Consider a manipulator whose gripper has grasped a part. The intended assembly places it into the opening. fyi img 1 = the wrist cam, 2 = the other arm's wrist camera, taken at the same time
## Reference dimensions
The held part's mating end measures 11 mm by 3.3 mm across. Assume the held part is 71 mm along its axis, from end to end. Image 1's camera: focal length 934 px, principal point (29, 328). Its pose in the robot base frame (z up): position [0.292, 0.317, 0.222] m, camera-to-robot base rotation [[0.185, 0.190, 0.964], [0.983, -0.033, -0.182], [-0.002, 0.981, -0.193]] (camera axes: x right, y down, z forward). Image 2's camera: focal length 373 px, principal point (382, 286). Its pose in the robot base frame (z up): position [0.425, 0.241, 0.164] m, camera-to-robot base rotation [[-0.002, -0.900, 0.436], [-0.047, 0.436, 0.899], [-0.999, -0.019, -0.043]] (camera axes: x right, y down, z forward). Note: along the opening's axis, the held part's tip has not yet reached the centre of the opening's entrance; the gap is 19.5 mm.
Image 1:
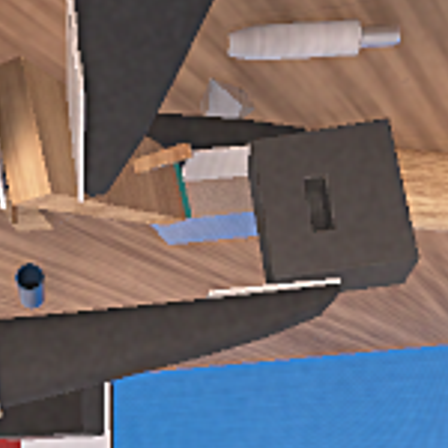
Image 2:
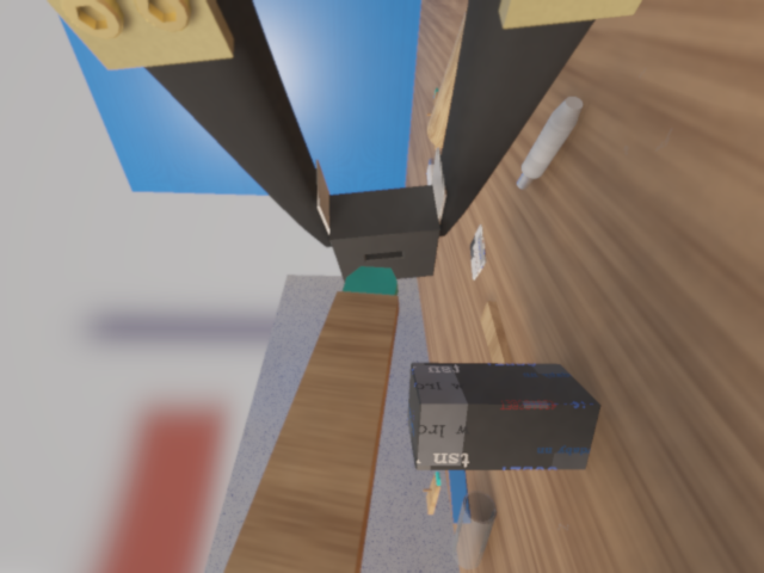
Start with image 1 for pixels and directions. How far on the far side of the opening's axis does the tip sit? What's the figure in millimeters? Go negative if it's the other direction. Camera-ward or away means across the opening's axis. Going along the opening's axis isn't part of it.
-9
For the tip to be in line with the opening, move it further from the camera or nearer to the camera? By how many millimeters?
9 mm further
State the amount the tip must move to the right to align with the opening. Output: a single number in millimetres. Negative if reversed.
27
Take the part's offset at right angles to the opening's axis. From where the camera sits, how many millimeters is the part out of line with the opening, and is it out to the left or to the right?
27 mm, to the left
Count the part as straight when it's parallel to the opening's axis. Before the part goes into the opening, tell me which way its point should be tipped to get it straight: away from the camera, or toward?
Toward
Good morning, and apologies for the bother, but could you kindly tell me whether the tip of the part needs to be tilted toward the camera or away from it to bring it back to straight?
Toward
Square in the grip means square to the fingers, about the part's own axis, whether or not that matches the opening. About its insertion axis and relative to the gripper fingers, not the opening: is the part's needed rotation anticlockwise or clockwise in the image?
clockwise
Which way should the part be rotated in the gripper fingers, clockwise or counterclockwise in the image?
Clockwise
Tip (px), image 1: (181, 194)
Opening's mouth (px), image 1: (319, 202)
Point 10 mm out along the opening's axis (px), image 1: (325, 182)
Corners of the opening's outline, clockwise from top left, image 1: (305, 178), (324, 175), (334, 227), (314, 230)
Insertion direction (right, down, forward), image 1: [0.18, 0.26, 0.95]
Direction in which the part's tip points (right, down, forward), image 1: [0.43, -0.02, 0.90]
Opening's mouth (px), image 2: (384, 256)
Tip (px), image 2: (376, 270)
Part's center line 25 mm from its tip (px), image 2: (349, 370)
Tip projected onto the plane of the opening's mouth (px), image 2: (370, 199)
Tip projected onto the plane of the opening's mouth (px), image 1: (184, 231)
